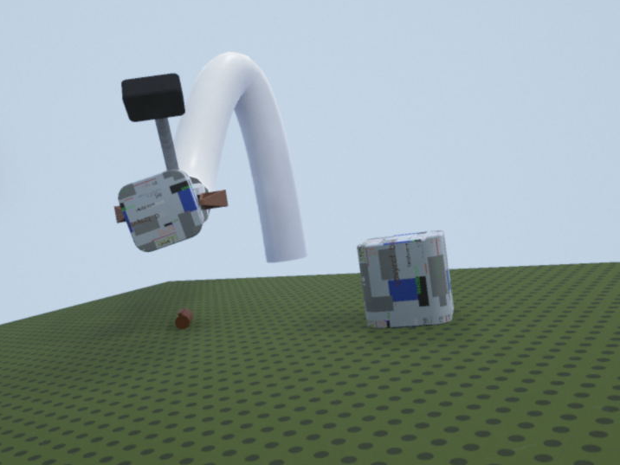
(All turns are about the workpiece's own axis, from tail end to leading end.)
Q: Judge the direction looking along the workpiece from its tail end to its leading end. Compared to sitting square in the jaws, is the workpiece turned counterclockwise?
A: no

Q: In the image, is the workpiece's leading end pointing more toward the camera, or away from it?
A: toward
